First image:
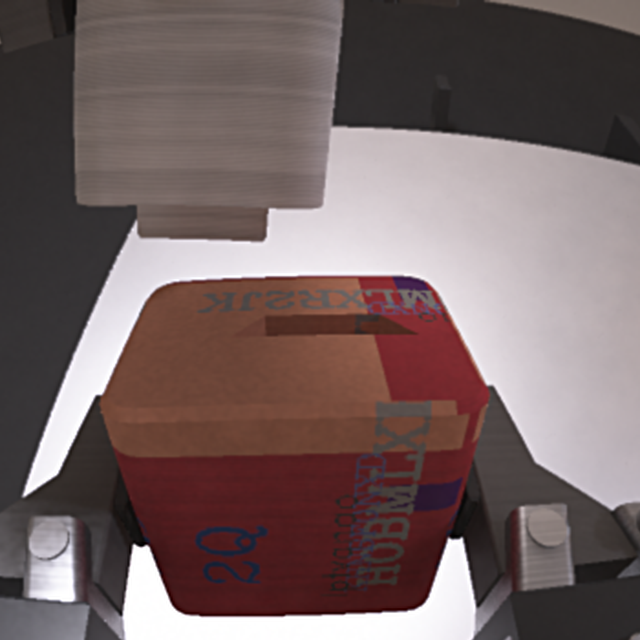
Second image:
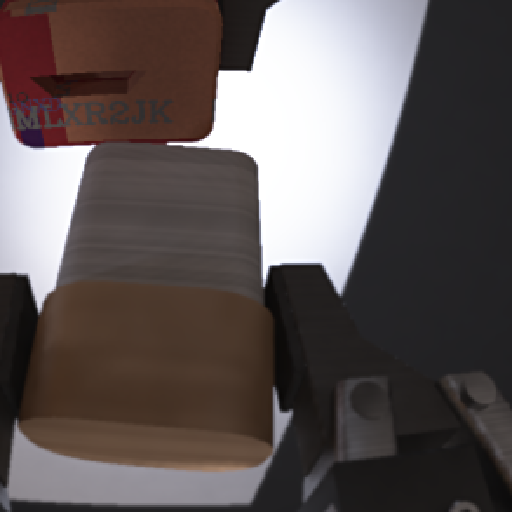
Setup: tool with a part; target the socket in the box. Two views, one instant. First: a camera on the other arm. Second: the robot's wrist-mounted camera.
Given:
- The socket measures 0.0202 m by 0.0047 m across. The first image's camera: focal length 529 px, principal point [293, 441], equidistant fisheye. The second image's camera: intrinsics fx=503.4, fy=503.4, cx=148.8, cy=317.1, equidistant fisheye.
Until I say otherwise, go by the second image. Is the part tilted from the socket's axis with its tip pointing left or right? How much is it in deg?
5 deg right
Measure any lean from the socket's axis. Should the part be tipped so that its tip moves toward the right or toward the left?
Its tip should move toward the left.
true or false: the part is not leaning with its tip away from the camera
true
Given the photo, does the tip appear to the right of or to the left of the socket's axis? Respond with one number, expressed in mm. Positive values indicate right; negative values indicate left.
15.4
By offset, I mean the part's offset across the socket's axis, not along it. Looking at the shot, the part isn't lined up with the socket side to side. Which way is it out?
Right
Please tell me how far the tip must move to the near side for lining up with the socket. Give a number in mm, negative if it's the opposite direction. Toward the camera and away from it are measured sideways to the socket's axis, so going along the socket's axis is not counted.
11.9
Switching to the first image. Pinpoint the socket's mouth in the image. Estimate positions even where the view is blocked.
[323, 324]
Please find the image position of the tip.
[202, 237]
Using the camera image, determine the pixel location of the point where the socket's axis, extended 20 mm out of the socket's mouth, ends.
[324, 140]
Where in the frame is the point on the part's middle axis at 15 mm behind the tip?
[206, 119]
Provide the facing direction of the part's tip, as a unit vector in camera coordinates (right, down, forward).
[-0.08, 0.81, 0.58]
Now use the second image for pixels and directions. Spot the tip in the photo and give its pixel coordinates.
[174, 161]
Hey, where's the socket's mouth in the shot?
[88, 84]
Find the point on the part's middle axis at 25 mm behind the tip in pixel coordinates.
[162, 279]
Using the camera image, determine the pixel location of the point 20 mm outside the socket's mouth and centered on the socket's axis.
[76, 154]
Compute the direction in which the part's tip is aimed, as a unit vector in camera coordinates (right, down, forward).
[0.10, -0.88, 0.46]
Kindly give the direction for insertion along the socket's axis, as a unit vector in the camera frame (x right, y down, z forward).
[0.00, -0.84, 0.55]
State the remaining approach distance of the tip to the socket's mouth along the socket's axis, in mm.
6.0 mm
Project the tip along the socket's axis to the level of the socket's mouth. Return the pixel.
[172, 141]
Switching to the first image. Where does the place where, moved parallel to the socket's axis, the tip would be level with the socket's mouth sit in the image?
[207, 280]
